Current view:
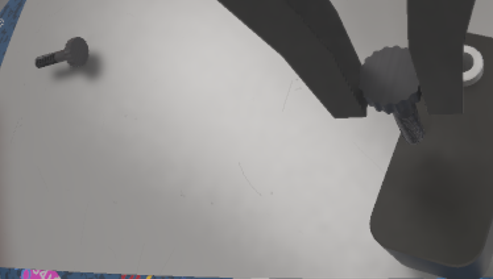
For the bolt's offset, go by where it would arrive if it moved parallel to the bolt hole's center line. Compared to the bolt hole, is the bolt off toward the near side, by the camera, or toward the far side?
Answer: Toward the near side, 22 mm.
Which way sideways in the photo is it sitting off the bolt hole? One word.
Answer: left
